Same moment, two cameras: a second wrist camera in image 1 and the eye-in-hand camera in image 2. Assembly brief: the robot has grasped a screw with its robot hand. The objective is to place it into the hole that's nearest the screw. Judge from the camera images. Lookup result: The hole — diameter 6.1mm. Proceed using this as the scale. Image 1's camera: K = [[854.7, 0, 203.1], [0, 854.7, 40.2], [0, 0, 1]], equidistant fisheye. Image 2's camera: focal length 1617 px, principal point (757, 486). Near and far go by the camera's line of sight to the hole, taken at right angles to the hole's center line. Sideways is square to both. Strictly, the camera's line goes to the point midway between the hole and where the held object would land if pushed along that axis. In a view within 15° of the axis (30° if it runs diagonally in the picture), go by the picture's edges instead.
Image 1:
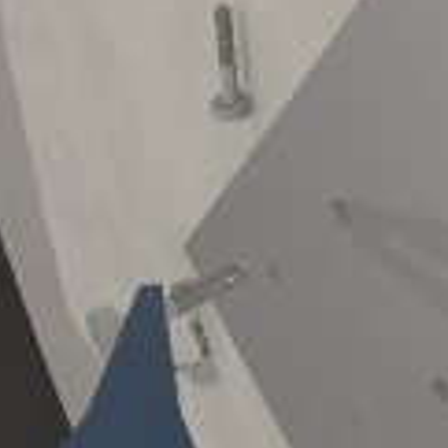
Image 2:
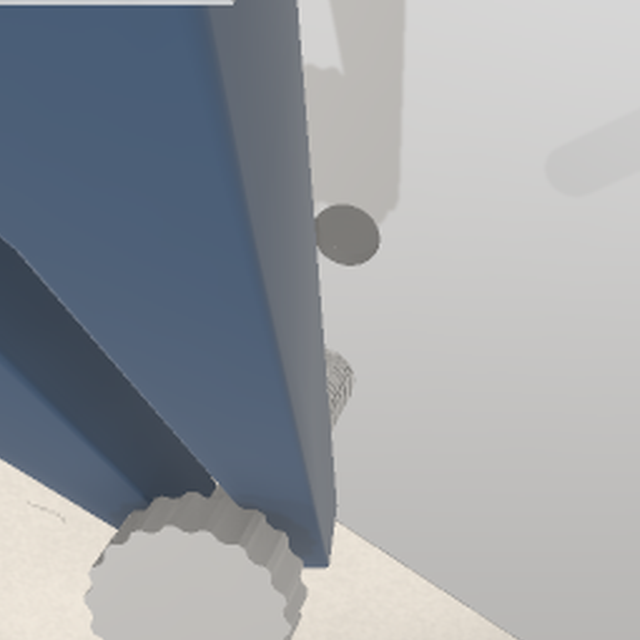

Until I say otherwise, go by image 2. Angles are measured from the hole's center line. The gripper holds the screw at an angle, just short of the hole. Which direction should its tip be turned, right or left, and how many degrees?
Left, 3 degrees
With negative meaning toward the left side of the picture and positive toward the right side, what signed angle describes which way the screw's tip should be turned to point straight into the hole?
-3°
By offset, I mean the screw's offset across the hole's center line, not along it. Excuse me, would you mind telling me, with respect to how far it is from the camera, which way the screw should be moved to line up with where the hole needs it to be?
Farther from the camera
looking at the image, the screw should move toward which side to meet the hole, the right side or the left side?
the left side
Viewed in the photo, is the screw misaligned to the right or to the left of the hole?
Right
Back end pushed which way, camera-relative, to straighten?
Away from the camera.
